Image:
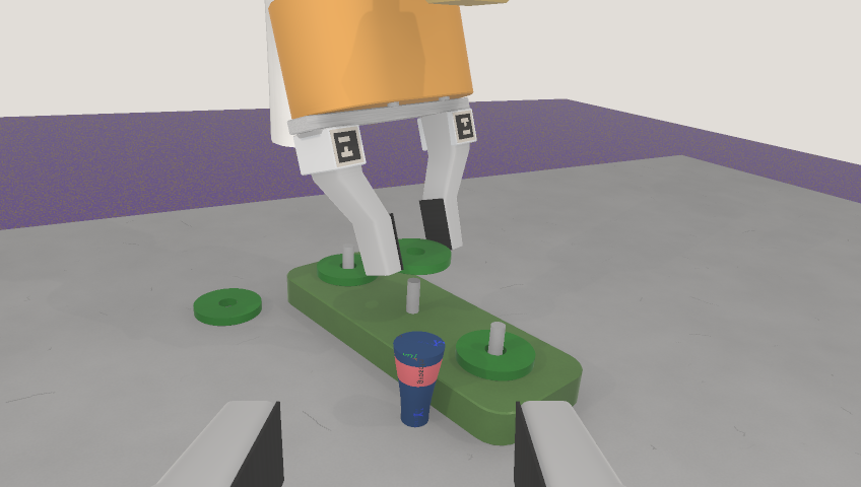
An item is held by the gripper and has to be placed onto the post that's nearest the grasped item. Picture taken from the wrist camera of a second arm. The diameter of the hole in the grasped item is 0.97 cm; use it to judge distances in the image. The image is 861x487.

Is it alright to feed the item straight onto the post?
Yes. It's lined up and straight, so slide it straight on.
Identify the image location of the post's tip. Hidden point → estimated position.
[414, 280]
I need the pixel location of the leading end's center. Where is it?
[414, 260]
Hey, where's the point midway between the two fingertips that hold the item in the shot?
[416, 259]
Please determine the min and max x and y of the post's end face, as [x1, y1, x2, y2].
[407, 277, 420, 283]
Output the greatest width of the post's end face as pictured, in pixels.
13
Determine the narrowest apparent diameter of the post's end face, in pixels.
5
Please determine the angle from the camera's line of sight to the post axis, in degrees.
65
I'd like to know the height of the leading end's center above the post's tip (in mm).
11.1
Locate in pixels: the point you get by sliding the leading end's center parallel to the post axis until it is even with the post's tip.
[413, 281]
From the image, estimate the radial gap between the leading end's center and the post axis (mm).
0.8
